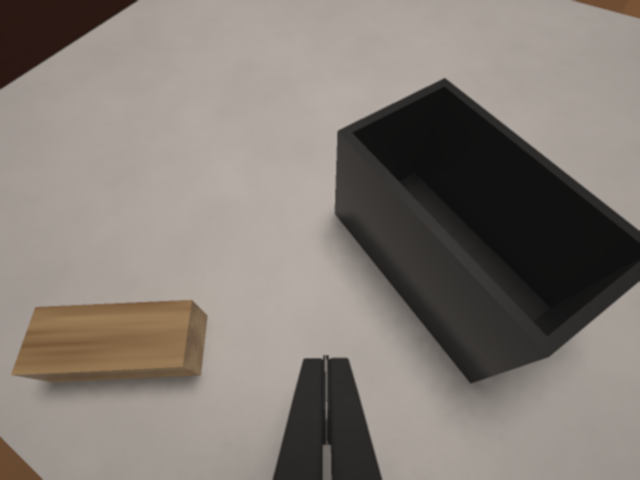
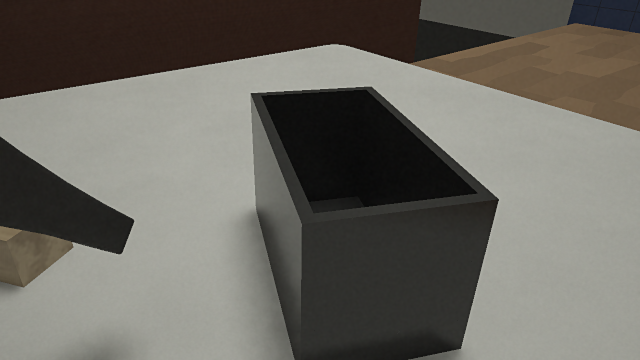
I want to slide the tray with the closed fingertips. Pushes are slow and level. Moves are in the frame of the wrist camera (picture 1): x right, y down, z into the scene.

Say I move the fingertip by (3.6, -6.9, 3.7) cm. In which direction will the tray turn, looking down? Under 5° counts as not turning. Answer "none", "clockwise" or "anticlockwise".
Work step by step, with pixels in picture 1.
The push goes from (326, 370) to (409, 173).
In picture 1, it goes mostly up.
The center of mass is at (454, 234). Projected to the push's height, it's at (467, 213).
The push's line passes left of the center of mass.
Pushing up, left of the center of mass, turns it clockwise.
Answer: clockwise

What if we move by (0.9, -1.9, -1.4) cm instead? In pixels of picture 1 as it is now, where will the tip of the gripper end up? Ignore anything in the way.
(360, 320)

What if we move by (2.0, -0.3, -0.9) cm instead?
(395, 369)

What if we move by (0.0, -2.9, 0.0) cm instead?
(326, 278)

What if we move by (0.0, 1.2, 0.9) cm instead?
(325, 394)

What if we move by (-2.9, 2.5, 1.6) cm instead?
(243, 421)
